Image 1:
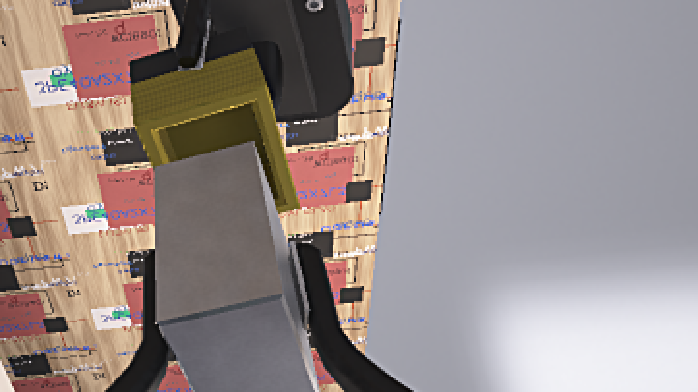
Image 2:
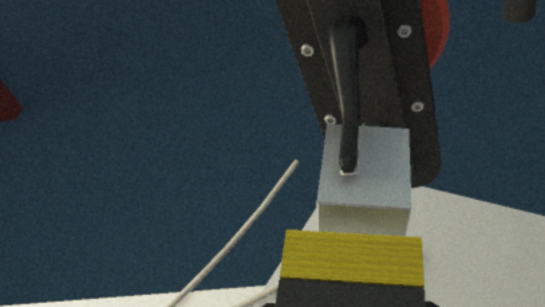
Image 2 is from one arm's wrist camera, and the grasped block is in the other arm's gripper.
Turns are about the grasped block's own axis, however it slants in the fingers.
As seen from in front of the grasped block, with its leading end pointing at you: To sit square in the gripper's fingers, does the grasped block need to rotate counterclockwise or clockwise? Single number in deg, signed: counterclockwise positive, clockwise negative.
+16
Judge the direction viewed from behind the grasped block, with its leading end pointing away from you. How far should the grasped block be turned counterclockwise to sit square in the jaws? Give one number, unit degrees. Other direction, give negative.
-16
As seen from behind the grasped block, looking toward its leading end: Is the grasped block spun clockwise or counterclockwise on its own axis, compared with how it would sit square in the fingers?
Counterclockwise
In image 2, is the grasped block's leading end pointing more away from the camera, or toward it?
Toward
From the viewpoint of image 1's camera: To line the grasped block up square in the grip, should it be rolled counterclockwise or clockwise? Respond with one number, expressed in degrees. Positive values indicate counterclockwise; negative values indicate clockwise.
-16
